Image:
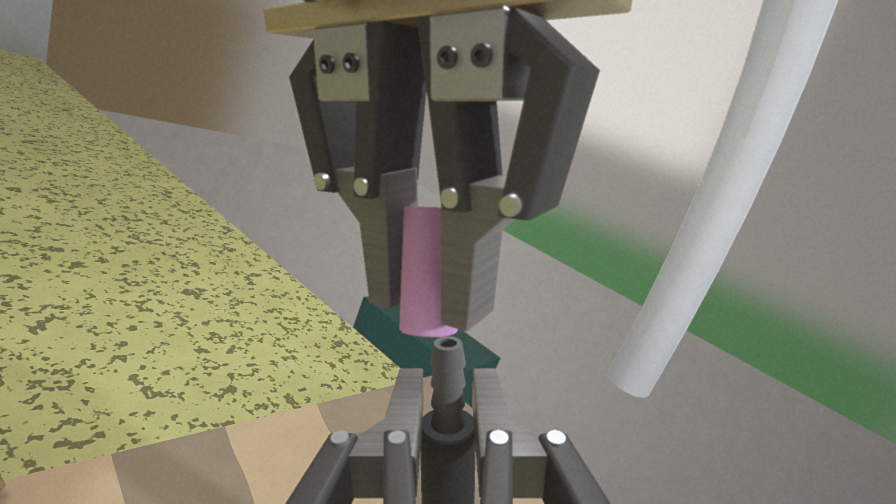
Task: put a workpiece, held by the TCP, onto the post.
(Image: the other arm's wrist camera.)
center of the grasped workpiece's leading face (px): (428,330)
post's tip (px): (447,343)
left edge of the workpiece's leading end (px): (399,329)
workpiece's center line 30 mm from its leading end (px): (432,223)
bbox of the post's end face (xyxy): [433, 336, 462, 350]
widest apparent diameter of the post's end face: 28 px
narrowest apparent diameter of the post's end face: 14 px
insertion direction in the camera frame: [0.00, 0.95, 0.31]
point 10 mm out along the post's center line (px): (447,313)
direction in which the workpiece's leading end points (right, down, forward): [-0.04, 1.00, 0.06]
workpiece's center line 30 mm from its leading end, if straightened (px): (426,226)
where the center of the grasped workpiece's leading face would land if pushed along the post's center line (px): (428,358)
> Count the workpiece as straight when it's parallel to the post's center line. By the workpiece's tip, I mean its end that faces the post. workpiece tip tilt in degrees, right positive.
-2.8
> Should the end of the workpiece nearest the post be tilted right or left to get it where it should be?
right
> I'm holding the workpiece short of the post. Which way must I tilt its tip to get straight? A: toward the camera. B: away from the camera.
B
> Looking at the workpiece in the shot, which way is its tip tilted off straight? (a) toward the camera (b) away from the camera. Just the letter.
a
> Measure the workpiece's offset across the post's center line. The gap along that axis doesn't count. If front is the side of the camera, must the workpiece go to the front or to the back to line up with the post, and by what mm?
To the back, 8.6 mm.
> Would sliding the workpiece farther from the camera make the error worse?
No
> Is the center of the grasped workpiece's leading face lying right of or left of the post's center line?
left
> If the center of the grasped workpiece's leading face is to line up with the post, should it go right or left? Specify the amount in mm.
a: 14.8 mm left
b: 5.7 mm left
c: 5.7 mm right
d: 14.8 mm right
c
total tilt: 14.7 degrees
